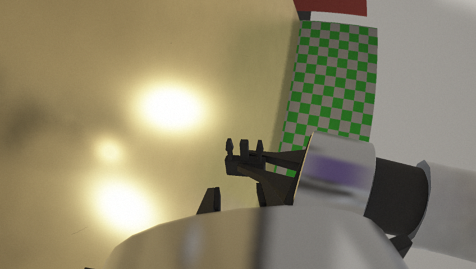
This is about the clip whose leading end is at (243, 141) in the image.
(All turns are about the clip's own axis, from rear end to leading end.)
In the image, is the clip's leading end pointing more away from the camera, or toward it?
Toward

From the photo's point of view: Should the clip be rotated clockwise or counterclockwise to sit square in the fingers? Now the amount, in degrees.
16° clockwise

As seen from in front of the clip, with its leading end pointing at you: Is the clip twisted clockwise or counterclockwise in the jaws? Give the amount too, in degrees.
16° counterclockwise

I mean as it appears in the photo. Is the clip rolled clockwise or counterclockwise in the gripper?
Counterclockwise

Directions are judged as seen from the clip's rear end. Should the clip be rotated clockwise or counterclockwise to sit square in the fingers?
Counterclockwise
